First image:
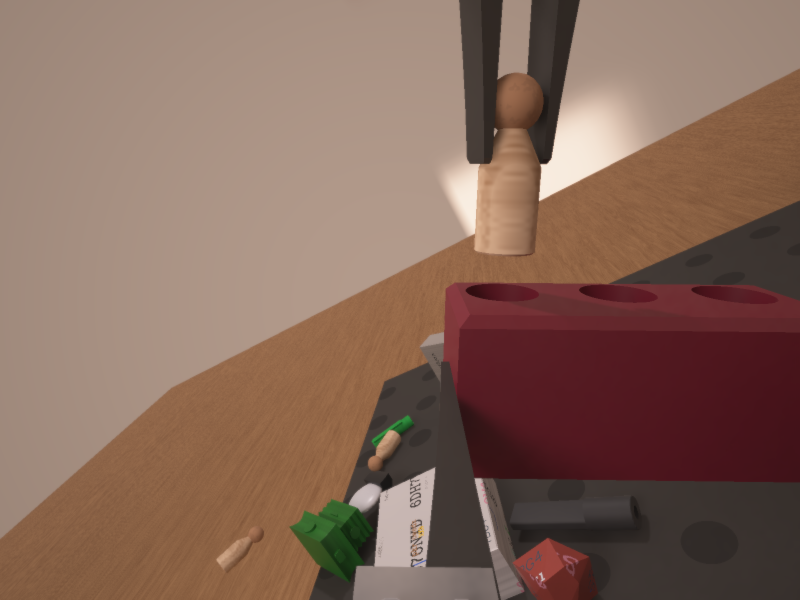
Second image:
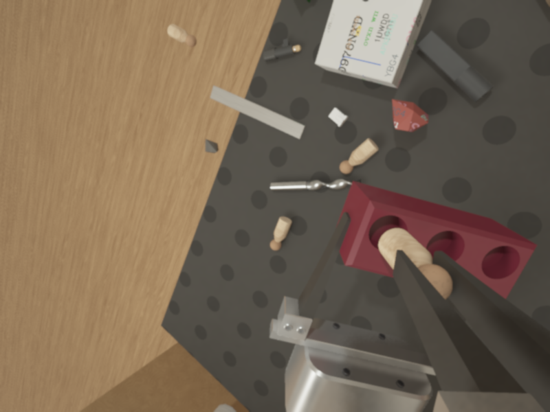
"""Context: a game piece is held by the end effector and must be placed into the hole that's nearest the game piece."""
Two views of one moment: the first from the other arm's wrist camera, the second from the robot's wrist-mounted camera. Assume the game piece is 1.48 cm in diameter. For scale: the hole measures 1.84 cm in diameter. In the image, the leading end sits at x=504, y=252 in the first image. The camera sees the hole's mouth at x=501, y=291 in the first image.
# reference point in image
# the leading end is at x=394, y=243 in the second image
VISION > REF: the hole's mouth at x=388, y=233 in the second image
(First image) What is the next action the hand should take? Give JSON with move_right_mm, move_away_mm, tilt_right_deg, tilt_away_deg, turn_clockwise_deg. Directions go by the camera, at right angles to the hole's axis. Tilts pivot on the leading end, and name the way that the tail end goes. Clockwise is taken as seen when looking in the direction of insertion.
{"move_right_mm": 0.1, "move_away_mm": 0.5, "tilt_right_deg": 0, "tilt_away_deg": -2, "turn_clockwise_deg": 0}

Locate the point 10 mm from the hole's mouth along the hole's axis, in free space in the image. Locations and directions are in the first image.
x=504, y=253

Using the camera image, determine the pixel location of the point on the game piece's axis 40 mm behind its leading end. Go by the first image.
x=515, y=79

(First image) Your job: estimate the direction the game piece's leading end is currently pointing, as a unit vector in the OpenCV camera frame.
[-0.02, 0.97, 0.23]

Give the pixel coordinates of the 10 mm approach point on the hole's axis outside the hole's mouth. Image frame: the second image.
x=395, y=242

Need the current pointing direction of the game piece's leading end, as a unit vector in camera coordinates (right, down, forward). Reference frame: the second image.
[-0.01, -0.29, 0.96]

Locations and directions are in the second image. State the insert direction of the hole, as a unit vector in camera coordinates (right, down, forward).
[0.00, -0.32, 0.95]

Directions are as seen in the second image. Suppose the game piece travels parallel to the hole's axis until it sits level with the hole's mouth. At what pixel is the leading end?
x=387, y=234

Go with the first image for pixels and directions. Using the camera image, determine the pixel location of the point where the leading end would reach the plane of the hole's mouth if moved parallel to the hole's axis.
x=501, y=292

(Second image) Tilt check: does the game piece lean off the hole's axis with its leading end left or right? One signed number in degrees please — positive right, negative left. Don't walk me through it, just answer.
-1
